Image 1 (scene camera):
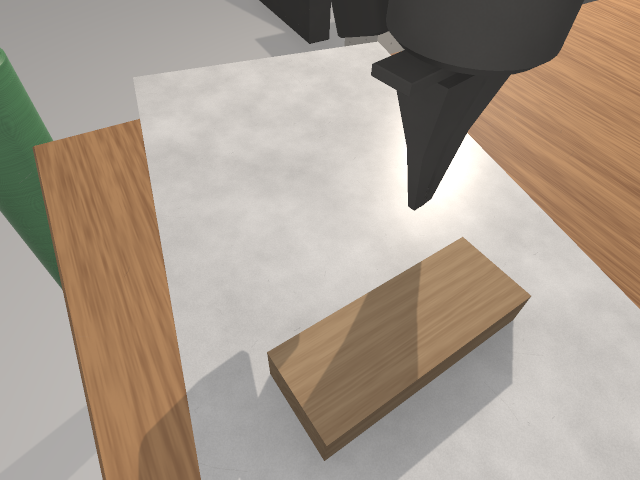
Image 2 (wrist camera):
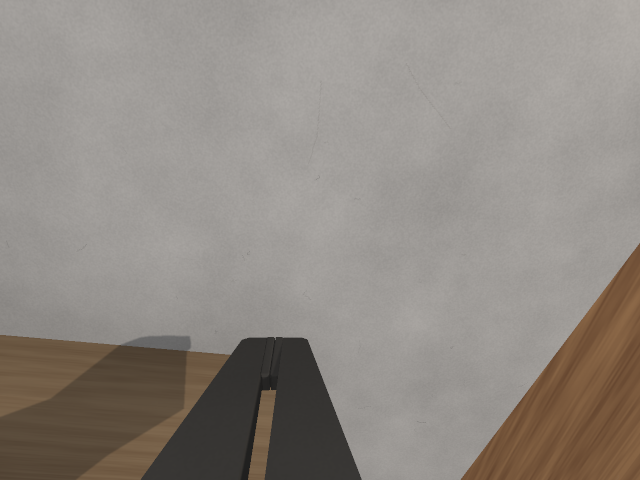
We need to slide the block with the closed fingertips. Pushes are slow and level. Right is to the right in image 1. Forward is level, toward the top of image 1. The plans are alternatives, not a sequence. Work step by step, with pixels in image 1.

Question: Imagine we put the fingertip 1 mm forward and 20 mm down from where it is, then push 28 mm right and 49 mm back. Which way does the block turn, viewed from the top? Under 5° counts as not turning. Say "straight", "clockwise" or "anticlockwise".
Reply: Center of mass: (402, 334)
Path: (412, 224) to (468, 283)
Looking along the push, its line passes 58 mm left of the center of mass.
Pushing on the left turns it clockwise.
Answer: clockwise

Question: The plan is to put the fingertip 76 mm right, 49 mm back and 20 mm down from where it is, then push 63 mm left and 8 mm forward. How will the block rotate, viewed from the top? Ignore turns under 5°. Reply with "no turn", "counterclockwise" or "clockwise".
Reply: Center of mass: (402, 334)
Path: (546, 286) to (443, 273)
Looking along the push, its line passes 47 mm right of the center of mass.
Pushing on the right turns it counterclockwise.
Answer: counterclockwise

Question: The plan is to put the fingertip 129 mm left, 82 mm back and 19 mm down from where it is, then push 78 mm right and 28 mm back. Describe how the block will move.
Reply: Center of mass: (402, 334)
Path: (203, 327) to (345, 379)
Looking along the push, its line passes 36 mm right of the center of mass.
Pushing on the right turns it counterclockwise.
Answer: It slides, and turns counterclockwise by about 20° (seen from above).

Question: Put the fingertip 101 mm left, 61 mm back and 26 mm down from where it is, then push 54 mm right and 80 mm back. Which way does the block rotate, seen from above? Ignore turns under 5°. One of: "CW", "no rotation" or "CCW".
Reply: Center of mass: (402, 334)
Path: (259, 303) to (356, 447)
Looking along the push, its line passes 55 mm right of the center of mass.
Pushing on the right turns it counterclockwise.
Answer: CCW
